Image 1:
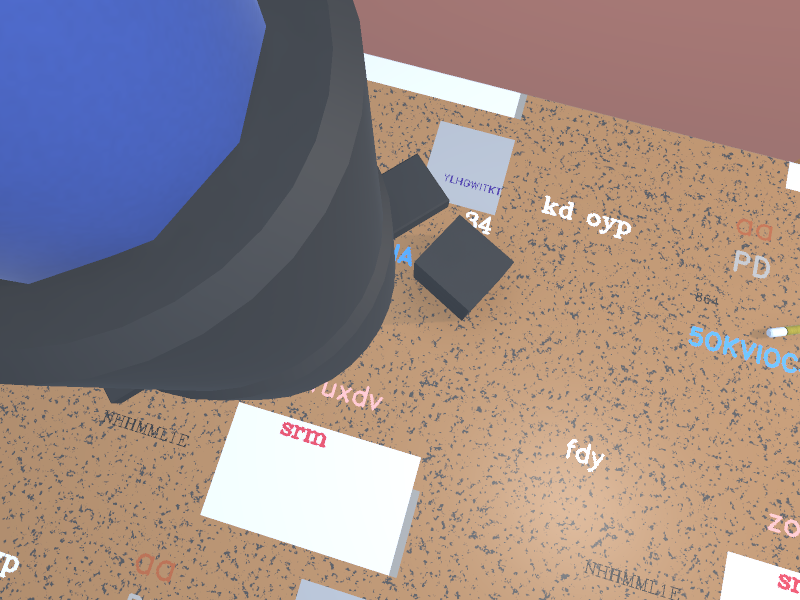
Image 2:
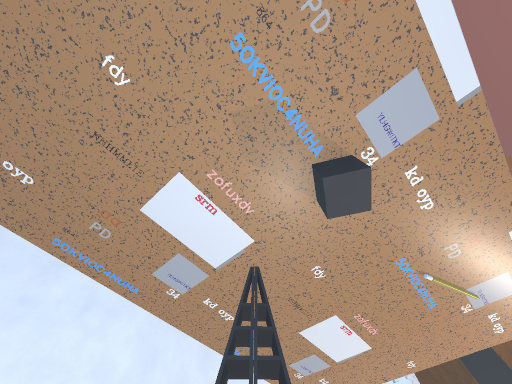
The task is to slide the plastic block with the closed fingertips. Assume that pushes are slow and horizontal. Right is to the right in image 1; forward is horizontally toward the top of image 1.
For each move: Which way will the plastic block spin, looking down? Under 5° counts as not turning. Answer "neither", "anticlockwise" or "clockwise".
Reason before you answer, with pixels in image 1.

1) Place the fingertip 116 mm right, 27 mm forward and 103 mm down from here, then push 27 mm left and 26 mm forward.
Center of mass: (460, 269)
Path: (515, 311) to (476, 276)
The line of the push goes through the center of mass.
That leaves almost no lever to turn it.
Answer: neither
